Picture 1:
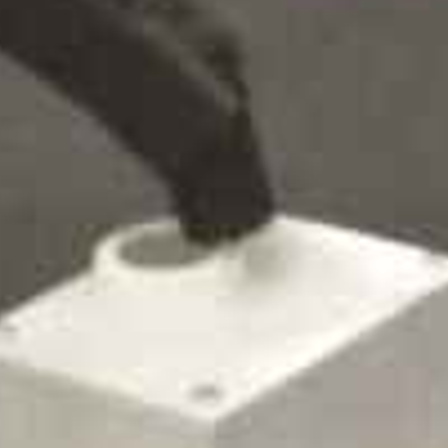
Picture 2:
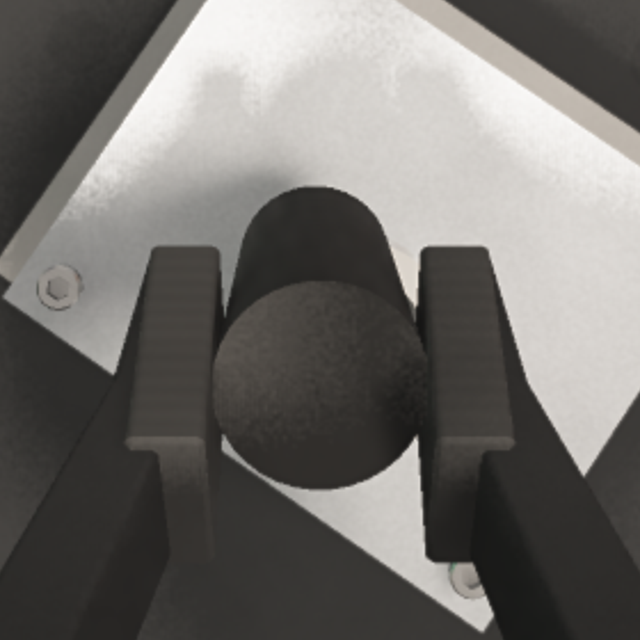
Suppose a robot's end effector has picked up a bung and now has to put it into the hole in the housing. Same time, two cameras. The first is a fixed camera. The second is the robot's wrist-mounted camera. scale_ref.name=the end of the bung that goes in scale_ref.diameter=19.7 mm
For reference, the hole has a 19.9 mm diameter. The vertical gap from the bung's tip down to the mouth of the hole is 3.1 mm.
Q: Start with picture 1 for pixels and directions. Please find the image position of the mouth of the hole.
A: (168, 250)

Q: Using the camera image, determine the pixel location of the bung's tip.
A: (230, 224)

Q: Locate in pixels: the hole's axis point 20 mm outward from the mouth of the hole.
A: (159, 152)

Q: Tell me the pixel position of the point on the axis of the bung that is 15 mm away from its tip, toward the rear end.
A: (209, 153)

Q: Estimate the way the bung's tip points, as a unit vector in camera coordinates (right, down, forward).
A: [0.28, 0.89, 0.36]

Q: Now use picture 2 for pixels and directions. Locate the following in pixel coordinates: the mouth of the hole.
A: (347, 349)

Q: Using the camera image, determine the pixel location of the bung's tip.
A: (314, 258)

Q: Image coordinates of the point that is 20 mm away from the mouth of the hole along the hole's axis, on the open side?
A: (353, 386)

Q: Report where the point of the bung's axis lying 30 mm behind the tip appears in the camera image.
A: (319, 355)

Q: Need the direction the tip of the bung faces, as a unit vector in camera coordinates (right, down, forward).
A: [-0.02, -0.12, 0.99]

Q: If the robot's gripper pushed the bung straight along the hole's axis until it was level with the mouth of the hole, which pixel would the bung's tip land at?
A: (314, 255)

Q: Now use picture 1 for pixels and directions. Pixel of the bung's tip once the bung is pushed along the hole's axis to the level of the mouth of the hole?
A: (231, 239)

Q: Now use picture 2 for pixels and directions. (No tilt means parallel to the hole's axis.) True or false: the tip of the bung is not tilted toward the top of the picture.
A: False

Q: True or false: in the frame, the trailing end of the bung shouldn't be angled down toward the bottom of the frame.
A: True

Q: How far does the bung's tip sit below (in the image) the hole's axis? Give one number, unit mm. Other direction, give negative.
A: -12

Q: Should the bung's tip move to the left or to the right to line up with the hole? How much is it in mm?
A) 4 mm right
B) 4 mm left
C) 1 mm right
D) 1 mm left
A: A

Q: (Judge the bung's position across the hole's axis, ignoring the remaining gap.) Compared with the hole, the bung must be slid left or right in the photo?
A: Right

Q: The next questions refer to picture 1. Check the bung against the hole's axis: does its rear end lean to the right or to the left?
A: Left
